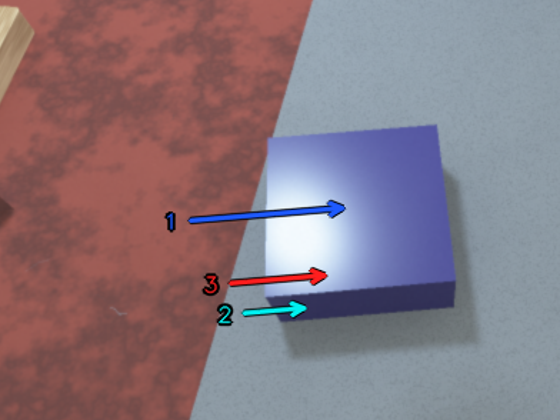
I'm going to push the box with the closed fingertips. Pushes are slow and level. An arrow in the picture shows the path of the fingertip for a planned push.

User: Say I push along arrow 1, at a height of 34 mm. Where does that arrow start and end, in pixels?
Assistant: From [191, 220] to [341, 208]

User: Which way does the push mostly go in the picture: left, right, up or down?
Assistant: right

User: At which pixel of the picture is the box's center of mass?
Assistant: [360, 221]

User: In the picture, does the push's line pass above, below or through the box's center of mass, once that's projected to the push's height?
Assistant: Through it

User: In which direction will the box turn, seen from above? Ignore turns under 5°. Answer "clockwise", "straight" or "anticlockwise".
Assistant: straight
